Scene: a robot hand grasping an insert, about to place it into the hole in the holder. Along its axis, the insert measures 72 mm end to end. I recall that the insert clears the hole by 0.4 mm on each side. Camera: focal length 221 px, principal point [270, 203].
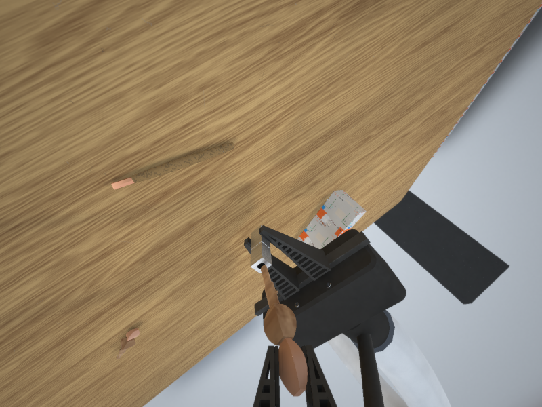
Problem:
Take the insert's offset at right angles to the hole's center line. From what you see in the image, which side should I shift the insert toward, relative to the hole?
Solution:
The left
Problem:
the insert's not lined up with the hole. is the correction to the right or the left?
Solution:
to the left
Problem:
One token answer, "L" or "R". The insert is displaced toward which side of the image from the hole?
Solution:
R
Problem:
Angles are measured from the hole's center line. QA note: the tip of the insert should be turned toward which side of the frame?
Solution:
Right
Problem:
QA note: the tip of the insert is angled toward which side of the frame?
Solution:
Left
